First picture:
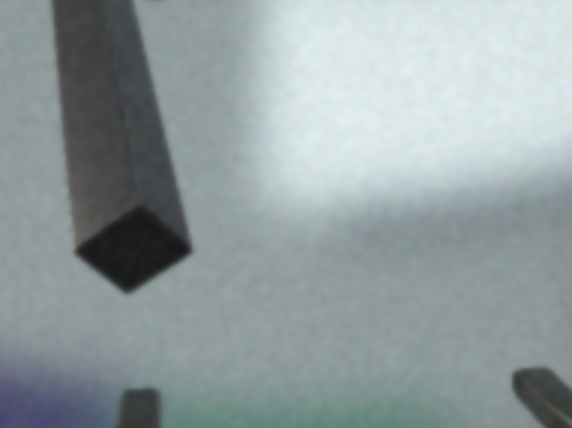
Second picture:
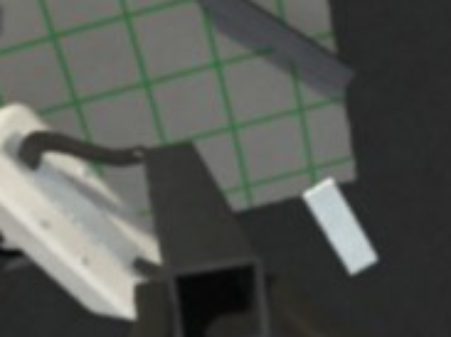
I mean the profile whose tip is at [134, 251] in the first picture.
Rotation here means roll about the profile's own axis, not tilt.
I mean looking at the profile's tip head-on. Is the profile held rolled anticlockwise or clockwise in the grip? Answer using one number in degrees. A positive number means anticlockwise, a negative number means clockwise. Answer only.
-7
